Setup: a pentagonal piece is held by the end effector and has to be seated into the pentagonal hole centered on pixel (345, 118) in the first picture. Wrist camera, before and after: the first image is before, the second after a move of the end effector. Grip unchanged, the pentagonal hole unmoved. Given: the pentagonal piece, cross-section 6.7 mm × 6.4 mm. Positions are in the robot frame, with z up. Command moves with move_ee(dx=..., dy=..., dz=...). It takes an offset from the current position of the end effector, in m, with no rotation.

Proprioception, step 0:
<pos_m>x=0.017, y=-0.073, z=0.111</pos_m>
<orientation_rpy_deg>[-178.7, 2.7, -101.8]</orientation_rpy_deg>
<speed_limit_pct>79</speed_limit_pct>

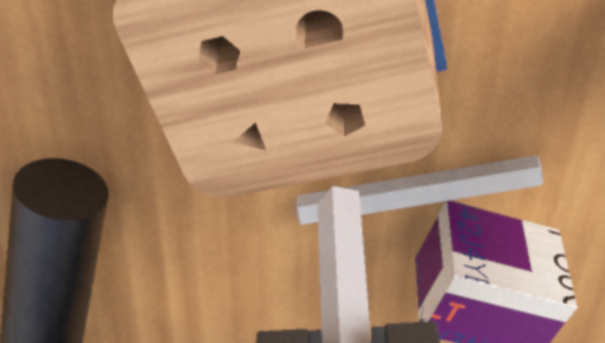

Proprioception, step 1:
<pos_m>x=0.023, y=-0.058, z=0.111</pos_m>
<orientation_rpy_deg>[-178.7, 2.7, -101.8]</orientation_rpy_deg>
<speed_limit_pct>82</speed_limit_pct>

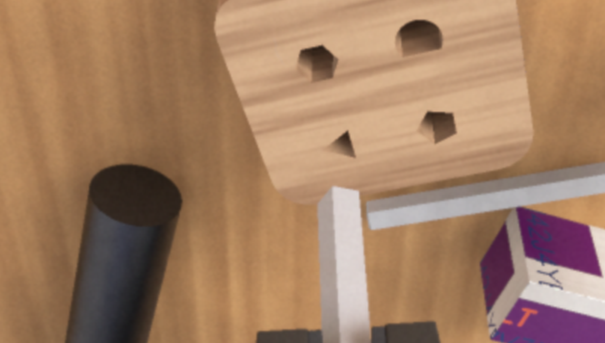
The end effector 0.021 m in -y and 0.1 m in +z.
move_ee(dx=0.000, dy=-0.021, dz=0.100)

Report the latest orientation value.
[-178.7, 2.7, -101.8]
